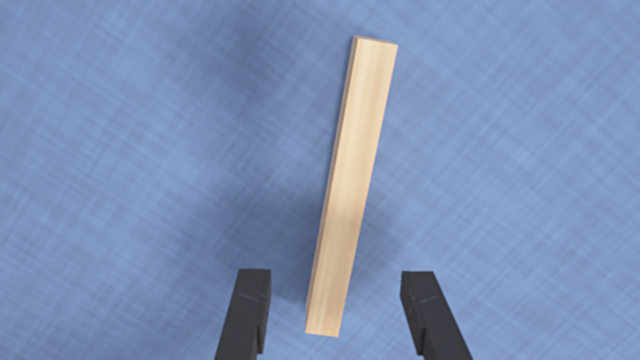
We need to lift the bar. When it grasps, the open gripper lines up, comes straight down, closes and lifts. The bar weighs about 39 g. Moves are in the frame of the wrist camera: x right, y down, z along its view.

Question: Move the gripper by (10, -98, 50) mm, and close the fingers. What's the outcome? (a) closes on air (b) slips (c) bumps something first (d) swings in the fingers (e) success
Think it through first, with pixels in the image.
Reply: Open fingertips: (303, 40) and (403, 42)
Their height above the table: 14 mm
Way in: clear.
The fingers overlap it by 12 mm from their tips.
Width at the pads: 17 mm
Once gripped, the pads press on it head-on.
Weight: about 39 g
Center of mass: (345, 193), 73 mm horizontally from the middle of where it's gripped
The pads can hold that.
Answer: e

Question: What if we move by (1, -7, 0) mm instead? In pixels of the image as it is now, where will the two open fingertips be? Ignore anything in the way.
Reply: (274, 262) and (402, 264)

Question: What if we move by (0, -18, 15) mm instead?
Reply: (275, 226) and (394, 228)

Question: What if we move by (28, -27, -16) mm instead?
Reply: (354, 206) and (495, 208)

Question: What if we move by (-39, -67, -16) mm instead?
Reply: (142, 79) and (284, 82)

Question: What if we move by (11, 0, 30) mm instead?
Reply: (305, 267) and (415, 268)

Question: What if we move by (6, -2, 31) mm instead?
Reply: (294, 262) and (403, 263)
